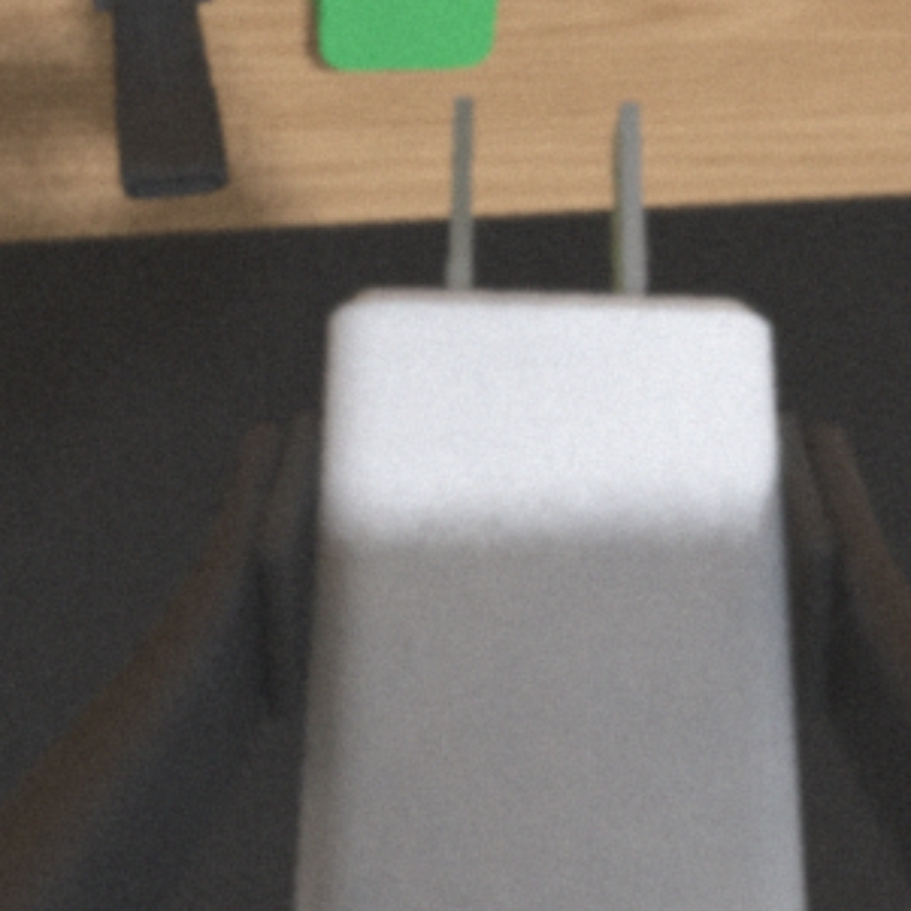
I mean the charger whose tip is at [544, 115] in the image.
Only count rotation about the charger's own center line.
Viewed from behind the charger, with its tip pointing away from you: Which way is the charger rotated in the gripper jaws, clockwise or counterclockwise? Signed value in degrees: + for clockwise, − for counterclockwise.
+4
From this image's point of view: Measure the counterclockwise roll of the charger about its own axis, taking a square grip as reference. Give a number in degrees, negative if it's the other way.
-4
